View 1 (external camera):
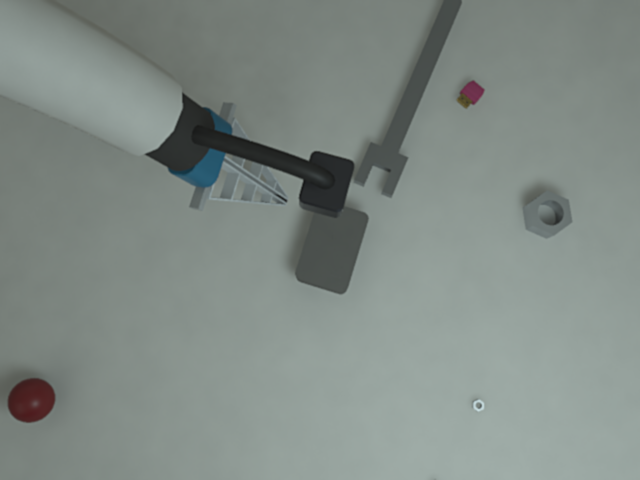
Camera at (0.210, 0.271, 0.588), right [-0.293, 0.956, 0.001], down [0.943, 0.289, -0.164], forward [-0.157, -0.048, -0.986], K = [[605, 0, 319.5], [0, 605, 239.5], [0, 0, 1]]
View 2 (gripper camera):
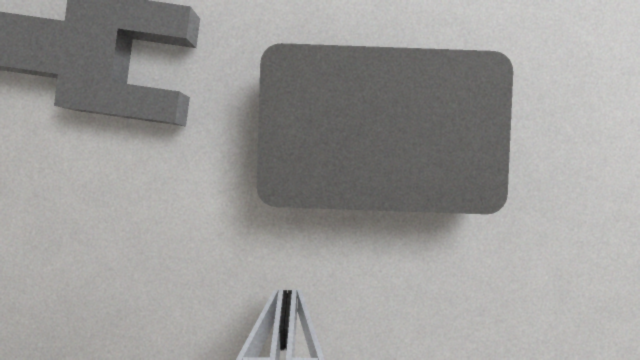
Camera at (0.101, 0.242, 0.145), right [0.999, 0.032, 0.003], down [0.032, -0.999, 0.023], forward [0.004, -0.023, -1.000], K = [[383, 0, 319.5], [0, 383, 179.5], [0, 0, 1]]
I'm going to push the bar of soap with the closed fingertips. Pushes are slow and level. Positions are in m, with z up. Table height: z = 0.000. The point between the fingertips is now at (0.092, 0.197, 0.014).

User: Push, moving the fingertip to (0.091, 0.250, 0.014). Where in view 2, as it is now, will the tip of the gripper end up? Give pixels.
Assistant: (288, 147)

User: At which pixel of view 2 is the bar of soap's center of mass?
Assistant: (378, 133)

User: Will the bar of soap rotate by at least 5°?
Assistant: Yes
